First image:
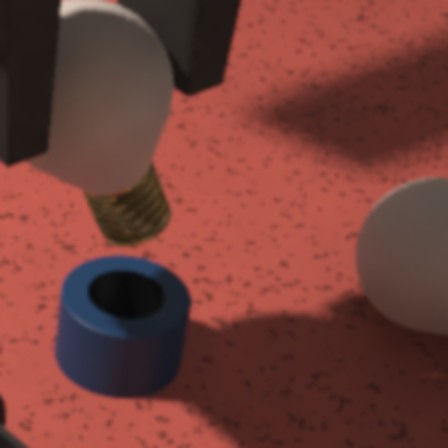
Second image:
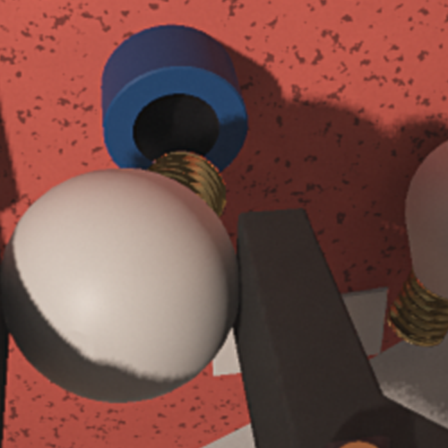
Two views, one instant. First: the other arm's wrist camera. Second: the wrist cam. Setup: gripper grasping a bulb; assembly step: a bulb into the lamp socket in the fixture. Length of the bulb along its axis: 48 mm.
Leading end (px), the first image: (136, 223)
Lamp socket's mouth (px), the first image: (126, 294)
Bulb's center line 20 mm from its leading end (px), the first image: (103, 143)
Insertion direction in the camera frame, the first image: [-0.01, 0.75, 0.67]
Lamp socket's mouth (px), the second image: (176, 130)
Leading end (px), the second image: (185, 189)
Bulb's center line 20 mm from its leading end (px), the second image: (147, 245)
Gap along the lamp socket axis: 17.2 mm
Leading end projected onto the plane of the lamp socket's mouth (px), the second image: (175, 131)
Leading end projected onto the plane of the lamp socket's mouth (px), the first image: (126, 294)
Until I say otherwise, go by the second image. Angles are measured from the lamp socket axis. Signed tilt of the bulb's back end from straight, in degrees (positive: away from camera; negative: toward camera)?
-15°
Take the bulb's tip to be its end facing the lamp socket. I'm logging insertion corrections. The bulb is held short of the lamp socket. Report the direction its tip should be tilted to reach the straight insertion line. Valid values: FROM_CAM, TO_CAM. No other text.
TO_CAM
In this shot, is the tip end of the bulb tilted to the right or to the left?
It's tilted to the right.
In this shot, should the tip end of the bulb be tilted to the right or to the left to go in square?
It should be tilted to the left.
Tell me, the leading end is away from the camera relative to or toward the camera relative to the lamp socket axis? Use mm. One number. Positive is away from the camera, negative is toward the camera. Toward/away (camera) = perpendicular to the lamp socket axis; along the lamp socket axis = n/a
0.1
